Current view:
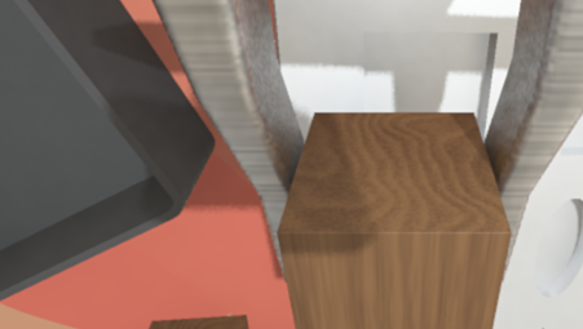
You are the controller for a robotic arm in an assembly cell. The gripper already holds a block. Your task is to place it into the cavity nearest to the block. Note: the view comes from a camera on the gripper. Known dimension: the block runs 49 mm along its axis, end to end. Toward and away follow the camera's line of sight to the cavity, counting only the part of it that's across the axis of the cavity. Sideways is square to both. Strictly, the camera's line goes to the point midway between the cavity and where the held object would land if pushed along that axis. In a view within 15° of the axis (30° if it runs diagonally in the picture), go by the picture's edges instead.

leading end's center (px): [394, 180]
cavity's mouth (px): [427, 100]
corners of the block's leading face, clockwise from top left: [314, 112], [474, 112], [460, 236], [327, 236]
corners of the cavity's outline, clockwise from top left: [363, 31], [498, 32], [481, 159], [364, 162]
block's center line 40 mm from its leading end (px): [394, 280]
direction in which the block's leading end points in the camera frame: [0.00, -0.62, 0.78]
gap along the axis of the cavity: 30.9 mm
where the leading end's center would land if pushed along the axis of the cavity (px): [381, 141]
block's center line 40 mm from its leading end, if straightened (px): [420, 259]

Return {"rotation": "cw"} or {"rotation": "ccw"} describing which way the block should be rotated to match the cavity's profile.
{"rotation": "cw"}

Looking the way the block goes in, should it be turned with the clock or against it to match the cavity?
With it

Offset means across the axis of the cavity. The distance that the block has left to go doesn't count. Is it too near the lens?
No

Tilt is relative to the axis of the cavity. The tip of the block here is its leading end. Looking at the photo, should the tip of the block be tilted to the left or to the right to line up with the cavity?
To the left.

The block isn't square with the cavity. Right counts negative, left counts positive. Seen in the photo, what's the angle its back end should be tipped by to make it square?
-10.3°

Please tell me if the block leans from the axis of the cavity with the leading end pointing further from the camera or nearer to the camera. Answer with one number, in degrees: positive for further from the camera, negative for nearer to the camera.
-3.3

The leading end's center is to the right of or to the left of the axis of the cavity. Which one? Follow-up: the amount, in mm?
left, 19.5 mm

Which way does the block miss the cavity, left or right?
left
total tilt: 10.9°
